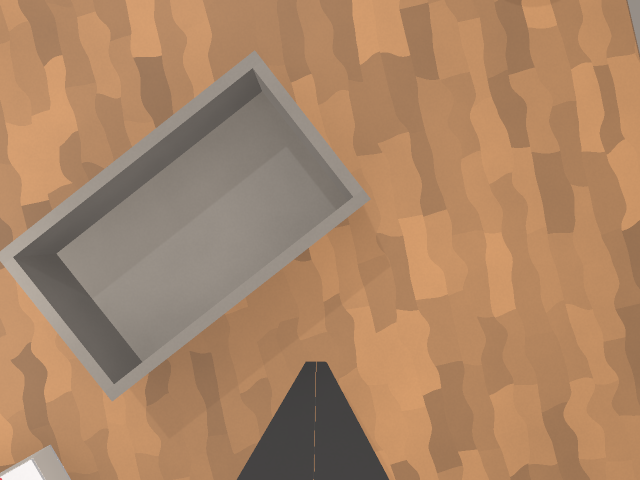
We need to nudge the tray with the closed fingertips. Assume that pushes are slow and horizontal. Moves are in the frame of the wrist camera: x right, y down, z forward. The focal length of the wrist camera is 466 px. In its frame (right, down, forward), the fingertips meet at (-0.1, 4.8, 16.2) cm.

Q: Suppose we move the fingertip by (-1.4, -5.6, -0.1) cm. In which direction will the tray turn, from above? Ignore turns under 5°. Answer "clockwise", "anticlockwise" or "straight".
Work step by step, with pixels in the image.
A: The push goes from (315, 379) to (276, 216).
In the image, it goes mostly up.
The center of mass is at (197, 227).
The push's line passes right of the center of mass.
Pushing up, right of the center of mass, turns it counterclockwise.
Answer: anticlockwise

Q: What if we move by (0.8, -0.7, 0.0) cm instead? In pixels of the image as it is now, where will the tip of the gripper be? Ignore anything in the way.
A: (338, 359)

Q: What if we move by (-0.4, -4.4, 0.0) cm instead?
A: (305, 252)

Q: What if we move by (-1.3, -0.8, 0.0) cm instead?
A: (279, 357)
